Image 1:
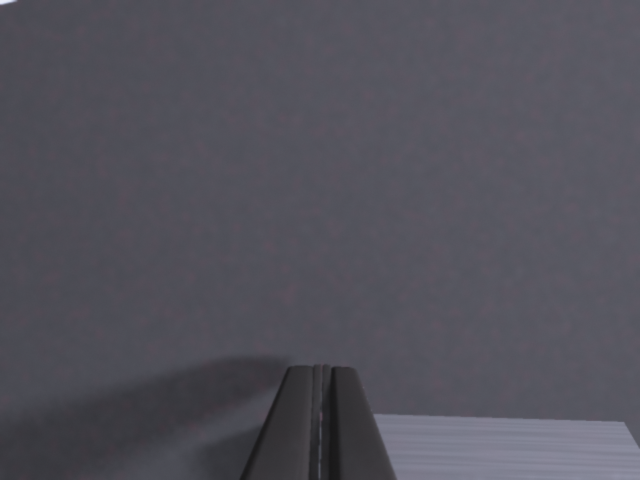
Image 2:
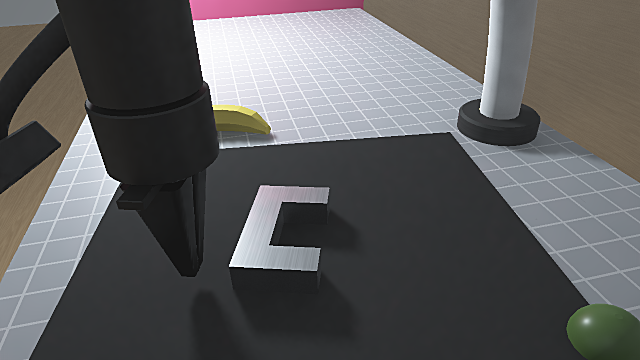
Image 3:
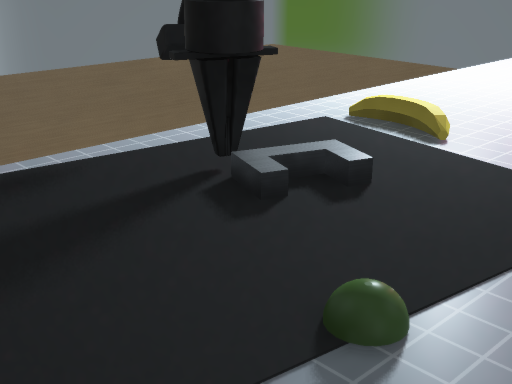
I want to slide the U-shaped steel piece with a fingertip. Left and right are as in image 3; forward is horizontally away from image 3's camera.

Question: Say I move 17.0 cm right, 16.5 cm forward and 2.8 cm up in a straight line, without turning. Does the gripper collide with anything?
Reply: No
